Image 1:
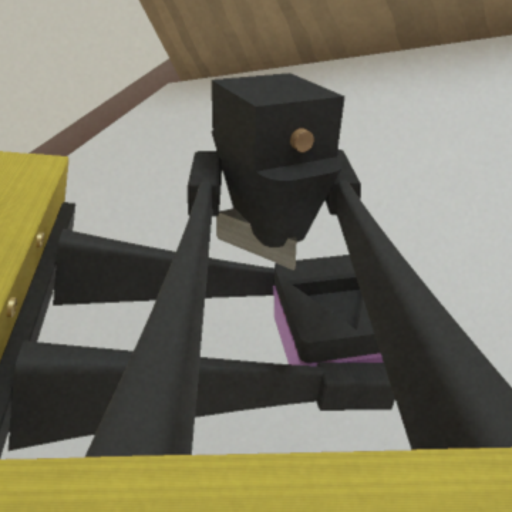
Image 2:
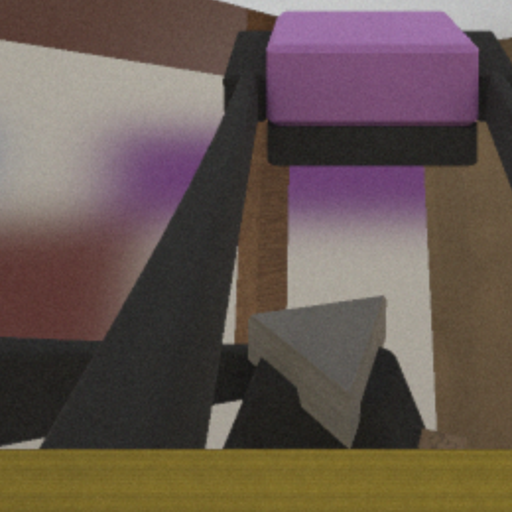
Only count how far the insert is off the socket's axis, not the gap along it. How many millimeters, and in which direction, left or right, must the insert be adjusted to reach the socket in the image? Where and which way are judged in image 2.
7.9 mm, right
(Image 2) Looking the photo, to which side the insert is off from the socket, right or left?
Left
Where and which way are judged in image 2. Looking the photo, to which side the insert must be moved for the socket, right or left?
Right
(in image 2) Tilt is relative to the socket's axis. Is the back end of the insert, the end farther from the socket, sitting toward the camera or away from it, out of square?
Away from it
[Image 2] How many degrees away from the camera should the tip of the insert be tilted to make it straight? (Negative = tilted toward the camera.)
2°
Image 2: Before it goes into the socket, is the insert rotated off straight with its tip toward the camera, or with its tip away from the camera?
It's rotated with its tip toward the camera.
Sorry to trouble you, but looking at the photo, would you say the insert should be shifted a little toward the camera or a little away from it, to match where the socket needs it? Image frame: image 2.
away
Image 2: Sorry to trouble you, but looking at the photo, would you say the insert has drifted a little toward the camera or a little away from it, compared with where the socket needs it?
toward
